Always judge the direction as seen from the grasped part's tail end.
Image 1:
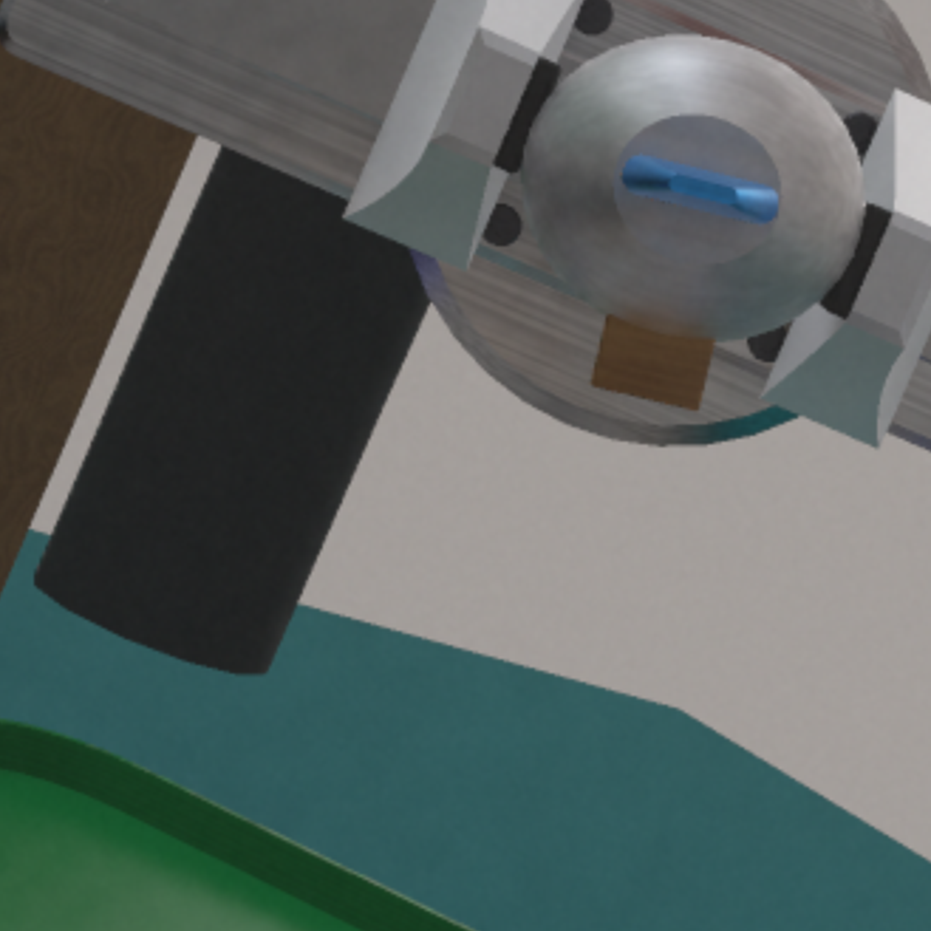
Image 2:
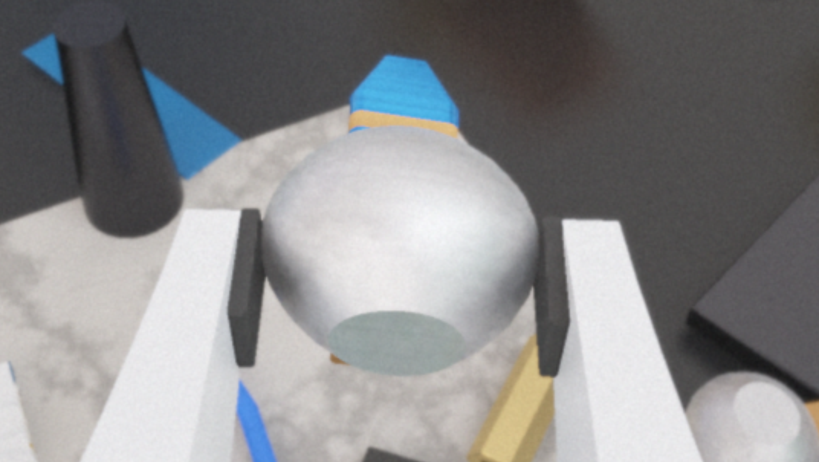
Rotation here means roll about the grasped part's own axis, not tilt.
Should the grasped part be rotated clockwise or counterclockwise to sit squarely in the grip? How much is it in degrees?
counterclockwise, 10°
